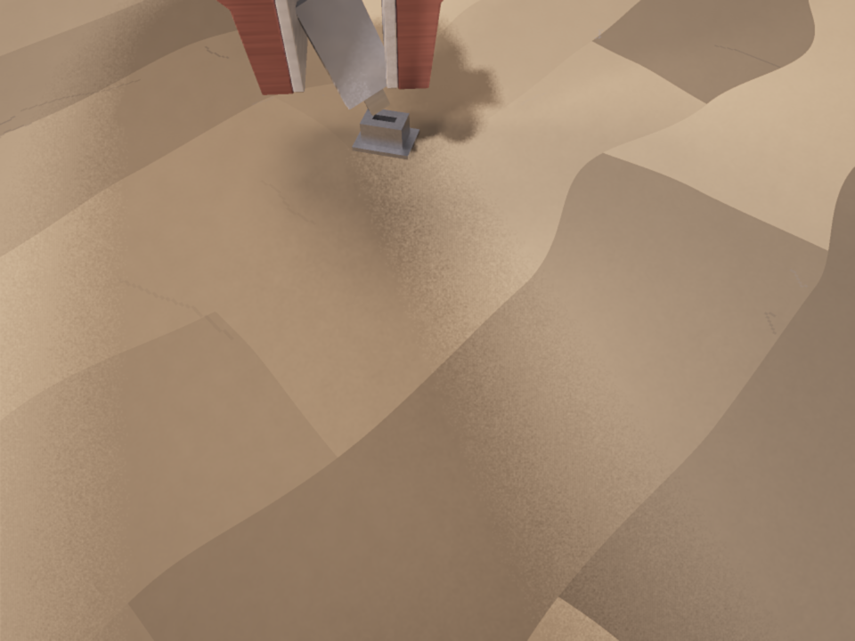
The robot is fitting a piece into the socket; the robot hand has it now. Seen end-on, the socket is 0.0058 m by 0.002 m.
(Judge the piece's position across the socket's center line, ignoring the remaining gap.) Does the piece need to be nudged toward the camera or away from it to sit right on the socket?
Away from it
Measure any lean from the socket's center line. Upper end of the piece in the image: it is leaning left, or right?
left
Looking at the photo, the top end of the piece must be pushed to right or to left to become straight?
right
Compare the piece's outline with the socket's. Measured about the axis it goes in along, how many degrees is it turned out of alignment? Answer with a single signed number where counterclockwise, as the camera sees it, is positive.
+39 degrees
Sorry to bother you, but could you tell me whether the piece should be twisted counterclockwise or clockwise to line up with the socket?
Clockwise
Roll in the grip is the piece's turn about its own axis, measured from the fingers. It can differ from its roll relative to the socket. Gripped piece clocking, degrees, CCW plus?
+17°
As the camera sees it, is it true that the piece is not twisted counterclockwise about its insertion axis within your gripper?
No
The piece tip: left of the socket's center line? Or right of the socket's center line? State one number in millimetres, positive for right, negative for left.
-1
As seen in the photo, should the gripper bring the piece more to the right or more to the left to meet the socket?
It should bring it more to the right.
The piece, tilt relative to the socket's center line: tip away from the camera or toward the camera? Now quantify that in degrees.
toward, 11°
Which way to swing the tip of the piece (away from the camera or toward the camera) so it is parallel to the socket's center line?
away
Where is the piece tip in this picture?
(380, 109)
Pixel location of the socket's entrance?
(384, 118)
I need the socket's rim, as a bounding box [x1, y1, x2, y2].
[372, 114, 397, 122]
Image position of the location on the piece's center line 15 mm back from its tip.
(349, 49)
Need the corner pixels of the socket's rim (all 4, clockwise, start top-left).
(374, 114), (397, 117), (394, 122), (372, 119)
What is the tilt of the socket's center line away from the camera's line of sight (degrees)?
55°
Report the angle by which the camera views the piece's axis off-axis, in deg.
69°
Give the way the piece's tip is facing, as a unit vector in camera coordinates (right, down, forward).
[0.41, 0.62, 0.67]
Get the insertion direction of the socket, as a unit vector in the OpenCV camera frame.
[0.02, 0.56, 0.83]
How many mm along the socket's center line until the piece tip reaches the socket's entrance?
4 mm
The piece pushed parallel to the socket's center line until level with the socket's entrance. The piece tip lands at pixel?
(381, 122)
